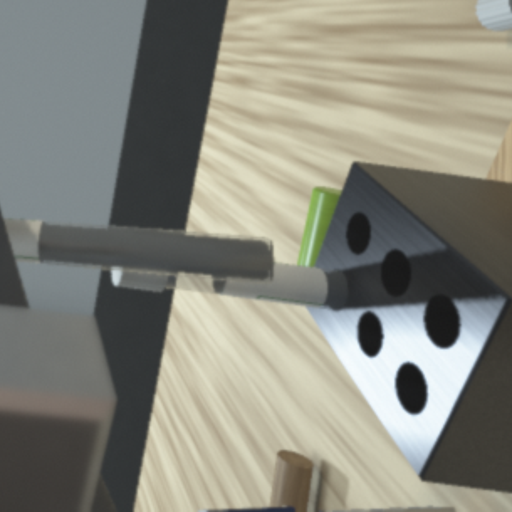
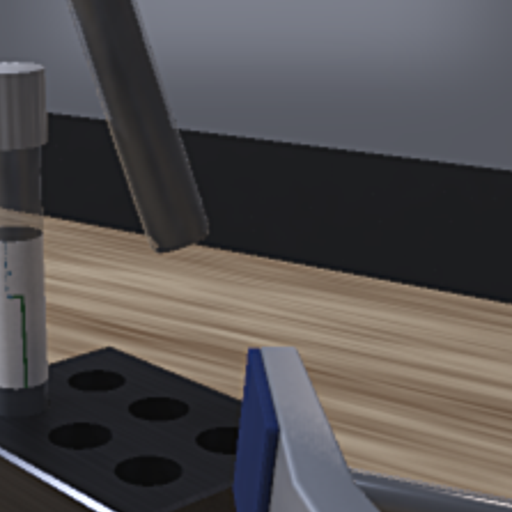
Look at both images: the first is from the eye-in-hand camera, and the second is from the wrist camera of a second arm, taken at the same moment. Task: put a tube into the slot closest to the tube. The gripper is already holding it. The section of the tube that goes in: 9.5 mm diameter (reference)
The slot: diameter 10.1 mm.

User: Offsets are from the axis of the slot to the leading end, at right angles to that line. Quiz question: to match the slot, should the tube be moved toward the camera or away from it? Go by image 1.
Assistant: Away from it

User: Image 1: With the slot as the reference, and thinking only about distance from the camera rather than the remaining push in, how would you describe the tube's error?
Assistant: Closer to the camera than the target

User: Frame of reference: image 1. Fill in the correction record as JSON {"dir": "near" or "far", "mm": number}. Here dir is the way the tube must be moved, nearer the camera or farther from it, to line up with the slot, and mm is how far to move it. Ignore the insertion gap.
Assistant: {"dir": "far", "mm": 4}

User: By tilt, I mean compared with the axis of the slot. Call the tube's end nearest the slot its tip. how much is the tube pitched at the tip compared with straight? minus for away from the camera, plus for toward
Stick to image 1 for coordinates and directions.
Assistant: +18.4°

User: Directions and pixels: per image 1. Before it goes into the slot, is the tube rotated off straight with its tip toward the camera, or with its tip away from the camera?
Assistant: It's rotated with its tip toward the camera.

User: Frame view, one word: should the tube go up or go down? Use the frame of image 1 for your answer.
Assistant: up

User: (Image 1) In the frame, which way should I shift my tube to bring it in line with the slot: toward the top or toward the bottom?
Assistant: top

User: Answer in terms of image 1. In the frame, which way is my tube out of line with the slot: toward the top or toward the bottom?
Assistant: bottom

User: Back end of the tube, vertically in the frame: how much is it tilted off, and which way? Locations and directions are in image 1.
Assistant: 3.3°, down

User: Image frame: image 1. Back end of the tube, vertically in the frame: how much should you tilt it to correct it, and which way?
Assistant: 3.3°, up

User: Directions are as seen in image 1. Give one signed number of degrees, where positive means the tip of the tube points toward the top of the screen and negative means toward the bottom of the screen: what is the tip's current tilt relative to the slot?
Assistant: 3.3
